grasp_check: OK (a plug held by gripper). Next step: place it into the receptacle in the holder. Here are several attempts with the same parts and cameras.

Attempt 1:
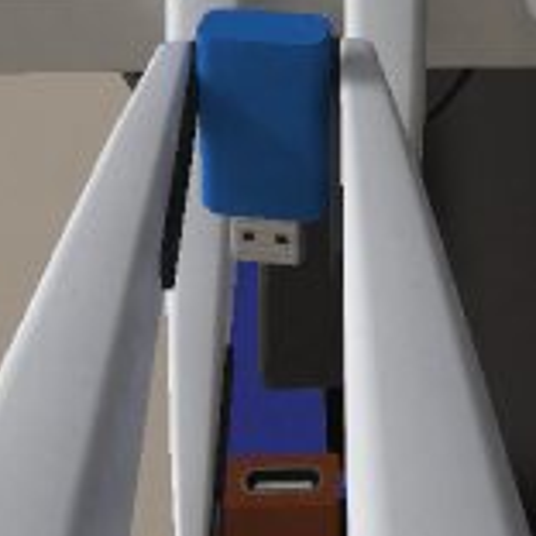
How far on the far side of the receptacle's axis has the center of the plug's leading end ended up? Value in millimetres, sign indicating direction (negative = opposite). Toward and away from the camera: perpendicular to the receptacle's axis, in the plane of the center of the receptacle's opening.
2
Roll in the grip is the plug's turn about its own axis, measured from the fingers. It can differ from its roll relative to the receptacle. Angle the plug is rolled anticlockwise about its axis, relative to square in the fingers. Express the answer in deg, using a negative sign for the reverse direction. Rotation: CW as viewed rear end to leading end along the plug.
-12
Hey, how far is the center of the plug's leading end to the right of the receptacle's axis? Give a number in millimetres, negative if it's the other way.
-1
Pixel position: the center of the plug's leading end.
[268, 257]
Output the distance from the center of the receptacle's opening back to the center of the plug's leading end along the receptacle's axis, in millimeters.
30 mm

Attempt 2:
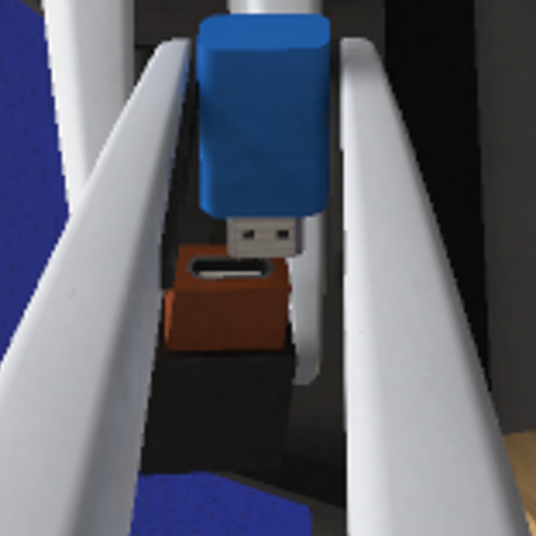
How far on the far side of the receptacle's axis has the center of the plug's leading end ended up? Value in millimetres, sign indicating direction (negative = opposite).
0
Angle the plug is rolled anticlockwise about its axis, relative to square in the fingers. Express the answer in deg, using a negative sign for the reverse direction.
0
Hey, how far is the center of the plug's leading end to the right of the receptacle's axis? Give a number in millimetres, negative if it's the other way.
4
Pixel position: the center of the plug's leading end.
[265, 252]
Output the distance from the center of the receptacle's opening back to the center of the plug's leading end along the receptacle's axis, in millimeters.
2 mm

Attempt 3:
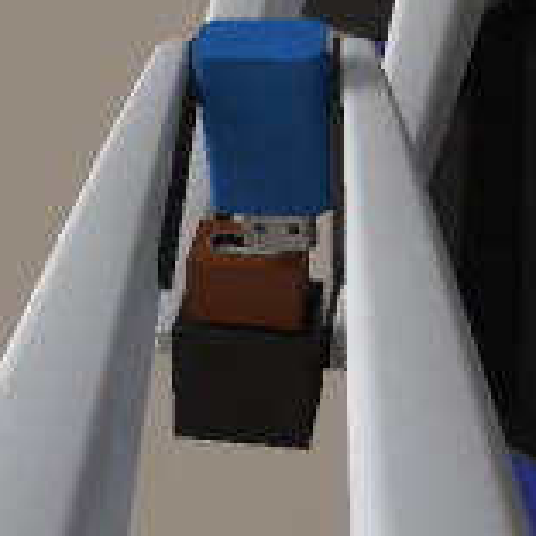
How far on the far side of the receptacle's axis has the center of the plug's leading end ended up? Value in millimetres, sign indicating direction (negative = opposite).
-2
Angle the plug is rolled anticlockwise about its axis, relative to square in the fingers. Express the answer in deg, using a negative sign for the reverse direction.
-8
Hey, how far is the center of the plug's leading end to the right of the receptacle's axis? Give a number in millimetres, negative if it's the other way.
4
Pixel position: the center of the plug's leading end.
[281, 243]
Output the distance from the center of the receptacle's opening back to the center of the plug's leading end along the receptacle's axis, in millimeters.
1 mm

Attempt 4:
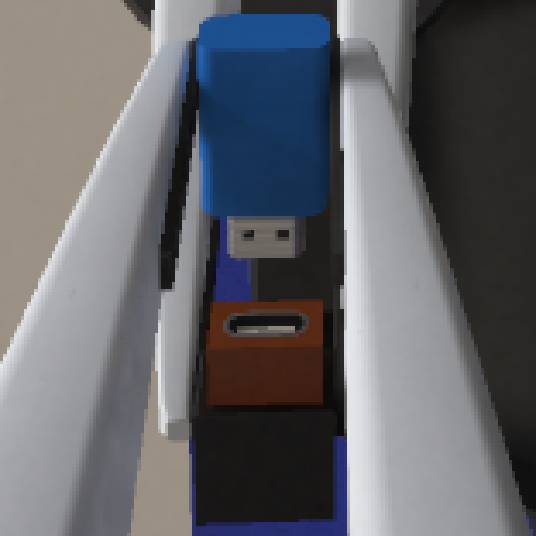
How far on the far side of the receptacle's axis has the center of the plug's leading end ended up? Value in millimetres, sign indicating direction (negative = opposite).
0
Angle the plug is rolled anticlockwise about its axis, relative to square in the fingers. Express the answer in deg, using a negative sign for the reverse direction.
0
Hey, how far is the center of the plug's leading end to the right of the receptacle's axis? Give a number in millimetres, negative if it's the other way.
0
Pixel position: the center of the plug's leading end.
[265, 252]
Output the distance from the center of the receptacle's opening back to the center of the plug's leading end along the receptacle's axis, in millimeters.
10 mm

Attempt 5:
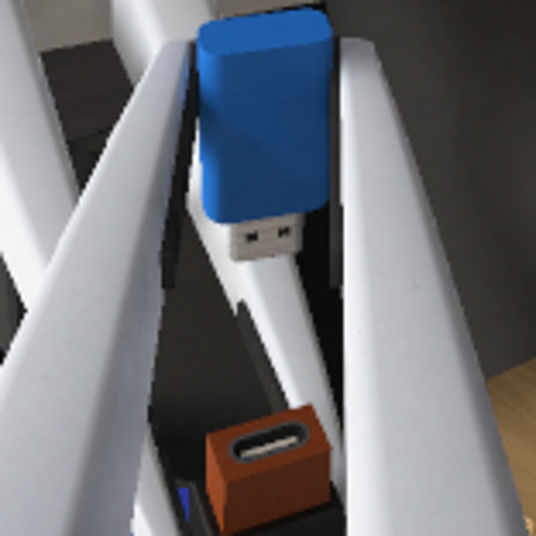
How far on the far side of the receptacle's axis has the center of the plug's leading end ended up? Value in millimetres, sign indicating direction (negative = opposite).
3
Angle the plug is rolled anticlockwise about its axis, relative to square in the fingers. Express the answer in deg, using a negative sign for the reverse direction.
13
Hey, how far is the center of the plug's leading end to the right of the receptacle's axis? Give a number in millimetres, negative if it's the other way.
-1
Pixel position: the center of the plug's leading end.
[266, 252]
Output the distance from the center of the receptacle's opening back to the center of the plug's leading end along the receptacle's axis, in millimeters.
25 mm
